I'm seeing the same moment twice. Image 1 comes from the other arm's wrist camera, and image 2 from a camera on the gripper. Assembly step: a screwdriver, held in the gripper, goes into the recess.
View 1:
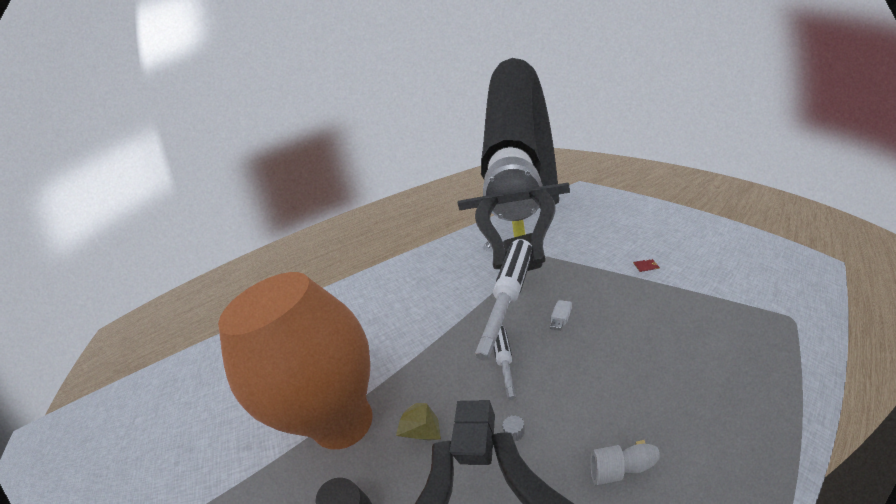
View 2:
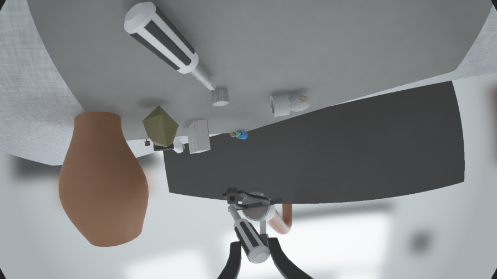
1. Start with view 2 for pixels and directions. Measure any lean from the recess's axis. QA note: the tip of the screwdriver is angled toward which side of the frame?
Left
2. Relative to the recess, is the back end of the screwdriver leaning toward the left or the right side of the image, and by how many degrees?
Toward the right side, 14 degrees
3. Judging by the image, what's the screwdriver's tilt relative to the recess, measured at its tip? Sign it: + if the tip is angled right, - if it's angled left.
-14°
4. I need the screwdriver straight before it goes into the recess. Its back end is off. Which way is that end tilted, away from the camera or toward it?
Toward the camera.
